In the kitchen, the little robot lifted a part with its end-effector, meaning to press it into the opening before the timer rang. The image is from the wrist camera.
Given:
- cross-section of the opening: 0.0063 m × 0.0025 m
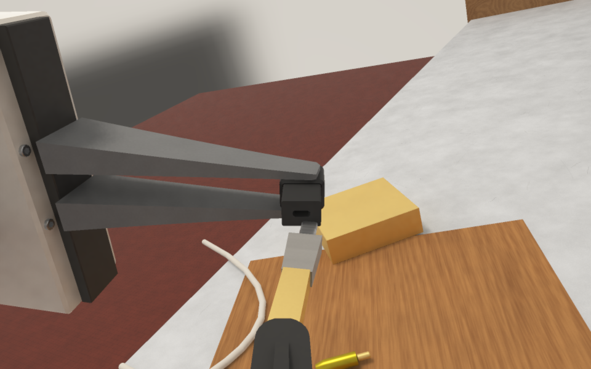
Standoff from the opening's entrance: 0.5 mm
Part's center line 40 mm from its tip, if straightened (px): [309, 300]

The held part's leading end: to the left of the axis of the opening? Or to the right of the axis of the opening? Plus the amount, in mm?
Right, 3.1 mm

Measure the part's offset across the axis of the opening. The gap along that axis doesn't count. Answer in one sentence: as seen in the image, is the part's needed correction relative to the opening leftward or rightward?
Its needed correction is leftward.
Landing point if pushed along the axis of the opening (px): [309, 222]
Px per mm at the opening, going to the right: 2.8

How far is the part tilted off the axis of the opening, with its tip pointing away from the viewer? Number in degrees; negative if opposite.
0
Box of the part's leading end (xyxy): [302, 220, 317, 226]
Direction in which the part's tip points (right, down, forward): [0.16, -0.46, 0.87]

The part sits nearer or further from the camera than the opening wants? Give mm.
Further, 3.7 mm.

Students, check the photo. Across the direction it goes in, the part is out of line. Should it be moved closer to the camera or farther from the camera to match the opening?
Closer
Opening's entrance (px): [301, 213]

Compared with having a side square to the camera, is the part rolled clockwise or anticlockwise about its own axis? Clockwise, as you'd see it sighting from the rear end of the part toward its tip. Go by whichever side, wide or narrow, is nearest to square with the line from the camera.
Anticlockwise
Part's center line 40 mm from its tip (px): [291, 298]
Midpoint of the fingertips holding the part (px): [283, 344]
